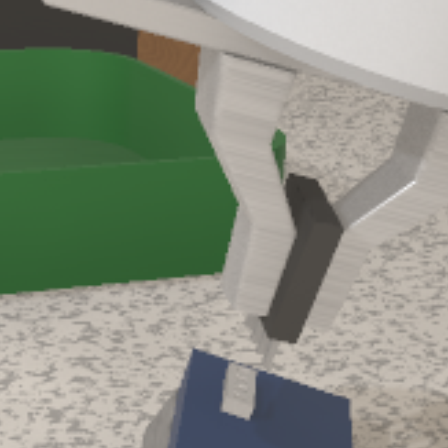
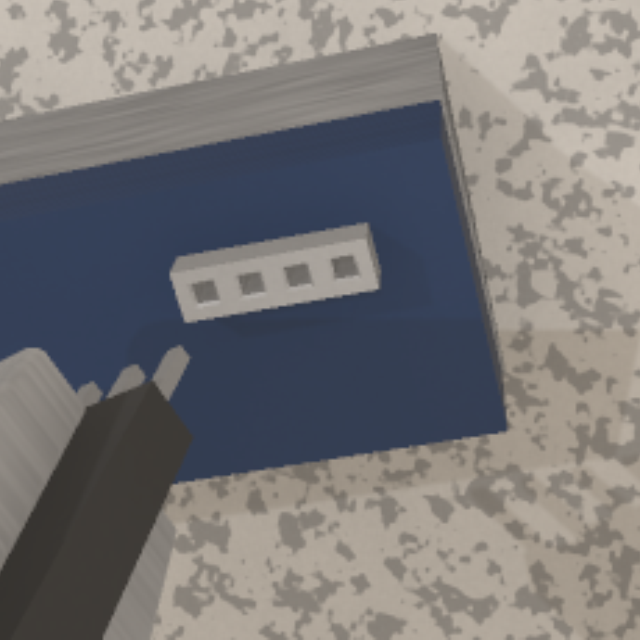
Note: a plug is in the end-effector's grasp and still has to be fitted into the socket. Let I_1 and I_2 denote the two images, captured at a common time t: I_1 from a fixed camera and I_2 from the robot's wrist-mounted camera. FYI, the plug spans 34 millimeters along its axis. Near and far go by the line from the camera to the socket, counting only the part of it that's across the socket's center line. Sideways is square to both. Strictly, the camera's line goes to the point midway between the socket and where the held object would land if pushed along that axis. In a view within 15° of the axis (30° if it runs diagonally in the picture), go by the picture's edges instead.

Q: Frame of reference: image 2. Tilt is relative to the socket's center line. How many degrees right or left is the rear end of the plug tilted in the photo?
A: 5° left.

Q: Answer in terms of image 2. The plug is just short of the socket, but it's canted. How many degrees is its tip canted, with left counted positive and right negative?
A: -5°

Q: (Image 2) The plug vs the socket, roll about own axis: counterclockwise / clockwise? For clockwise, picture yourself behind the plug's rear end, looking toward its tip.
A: counterclockwise

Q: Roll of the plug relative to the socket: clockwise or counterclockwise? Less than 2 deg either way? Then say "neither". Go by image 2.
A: counterclockwise

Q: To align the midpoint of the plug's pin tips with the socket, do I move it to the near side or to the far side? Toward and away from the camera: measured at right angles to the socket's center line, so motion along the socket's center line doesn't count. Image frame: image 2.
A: near side

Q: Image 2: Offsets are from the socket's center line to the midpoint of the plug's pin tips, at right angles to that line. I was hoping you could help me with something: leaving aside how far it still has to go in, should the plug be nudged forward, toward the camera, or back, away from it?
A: forward

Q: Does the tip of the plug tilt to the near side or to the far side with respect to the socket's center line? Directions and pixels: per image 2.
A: near side

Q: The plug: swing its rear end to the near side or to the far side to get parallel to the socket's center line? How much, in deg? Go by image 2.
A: 5 deg to the near side
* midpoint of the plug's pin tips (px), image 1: (256, 346)
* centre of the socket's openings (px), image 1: (241, 383)
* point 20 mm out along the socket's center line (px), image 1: (272, 298)
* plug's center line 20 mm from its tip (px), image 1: (291, 260)
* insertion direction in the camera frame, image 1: [-0.30, 0.88, 0.38]
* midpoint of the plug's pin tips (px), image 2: (113, 381)
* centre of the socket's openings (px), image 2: (273, 281)
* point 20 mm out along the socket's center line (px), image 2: (234, 420)
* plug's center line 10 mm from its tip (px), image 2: (59, 470)
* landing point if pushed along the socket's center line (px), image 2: (155, 294)
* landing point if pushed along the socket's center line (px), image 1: (235, 404)

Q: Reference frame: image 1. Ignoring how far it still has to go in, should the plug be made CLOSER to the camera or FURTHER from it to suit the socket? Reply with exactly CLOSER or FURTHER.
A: FURTHER

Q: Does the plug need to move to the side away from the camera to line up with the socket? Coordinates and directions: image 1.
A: Yes
